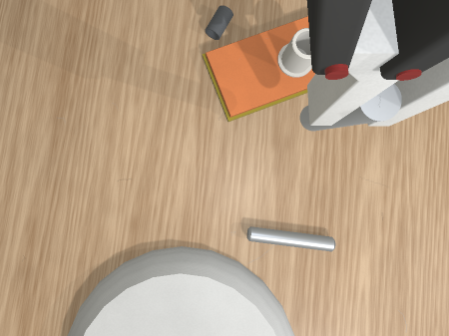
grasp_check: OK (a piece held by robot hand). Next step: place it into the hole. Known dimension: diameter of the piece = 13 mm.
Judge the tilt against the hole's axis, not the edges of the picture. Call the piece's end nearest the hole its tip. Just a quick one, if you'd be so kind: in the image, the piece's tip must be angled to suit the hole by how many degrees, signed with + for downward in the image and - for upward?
+7°

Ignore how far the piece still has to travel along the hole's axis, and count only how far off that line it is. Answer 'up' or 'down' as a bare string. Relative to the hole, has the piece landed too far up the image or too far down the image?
down

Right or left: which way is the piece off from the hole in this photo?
It's off to the left.

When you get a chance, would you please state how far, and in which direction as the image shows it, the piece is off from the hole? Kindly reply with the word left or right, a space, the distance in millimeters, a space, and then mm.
left 2.2 mm
